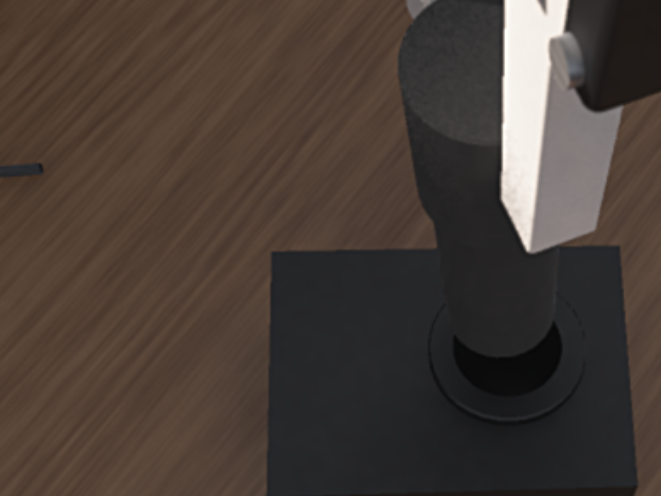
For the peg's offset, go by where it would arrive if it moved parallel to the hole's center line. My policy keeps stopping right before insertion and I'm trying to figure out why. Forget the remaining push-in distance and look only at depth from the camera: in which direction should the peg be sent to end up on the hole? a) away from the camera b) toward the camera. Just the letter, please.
b
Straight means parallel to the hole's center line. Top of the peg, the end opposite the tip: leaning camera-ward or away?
Camera-ward
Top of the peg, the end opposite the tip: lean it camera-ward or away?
Away
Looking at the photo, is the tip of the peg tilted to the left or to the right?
To the right.
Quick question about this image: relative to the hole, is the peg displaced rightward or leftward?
It's displaced leftward.
